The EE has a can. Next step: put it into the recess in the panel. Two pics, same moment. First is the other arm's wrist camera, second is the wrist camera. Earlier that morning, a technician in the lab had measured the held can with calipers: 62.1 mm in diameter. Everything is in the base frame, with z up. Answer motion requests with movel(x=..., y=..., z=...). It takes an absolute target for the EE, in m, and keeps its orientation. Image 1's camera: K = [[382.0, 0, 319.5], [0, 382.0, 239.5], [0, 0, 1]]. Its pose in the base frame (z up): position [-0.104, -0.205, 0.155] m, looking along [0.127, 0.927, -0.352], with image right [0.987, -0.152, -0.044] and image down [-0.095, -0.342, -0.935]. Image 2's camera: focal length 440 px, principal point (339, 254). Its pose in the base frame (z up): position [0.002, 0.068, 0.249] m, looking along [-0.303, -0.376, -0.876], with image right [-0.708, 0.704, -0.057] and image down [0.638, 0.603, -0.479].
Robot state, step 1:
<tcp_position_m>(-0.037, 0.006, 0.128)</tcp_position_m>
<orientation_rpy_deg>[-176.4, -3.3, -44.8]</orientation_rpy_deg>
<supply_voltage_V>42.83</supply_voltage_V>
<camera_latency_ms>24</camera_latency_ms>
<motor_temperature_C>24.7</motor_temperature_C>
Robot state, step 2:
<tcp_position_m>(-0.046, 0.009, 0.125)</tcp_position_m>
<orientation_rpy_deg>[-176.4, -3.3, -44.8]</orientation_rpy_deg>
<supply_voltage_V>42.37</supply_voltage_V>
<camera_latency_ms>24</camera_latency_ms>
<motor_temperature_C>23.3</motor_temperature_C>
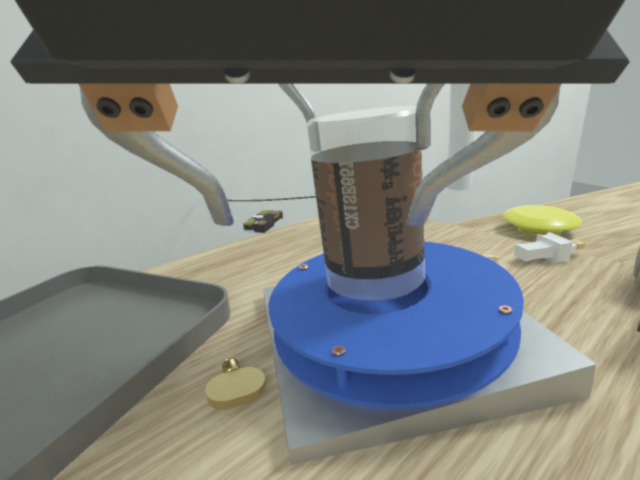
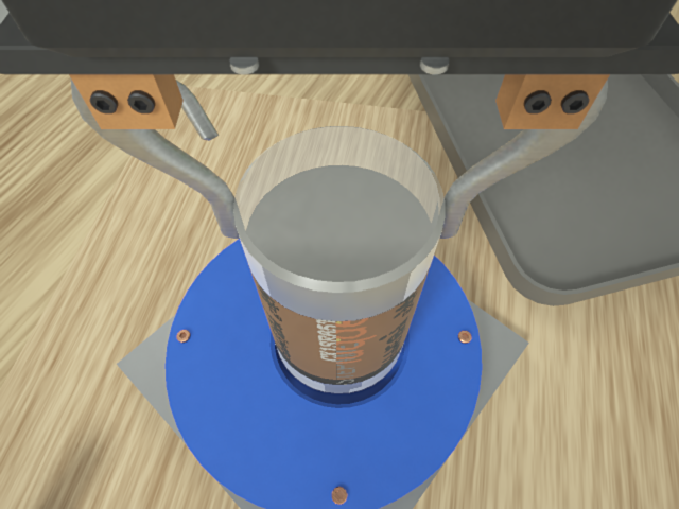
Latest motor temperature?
23.3 C
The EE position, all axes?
(-0.046, 0.009, 0.125)
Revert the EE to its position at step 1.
movel(x=-0.037, y=0.006, z=0.128)
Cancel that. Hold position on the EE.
movel(x=-0.046, y=0.009, z=0.125)
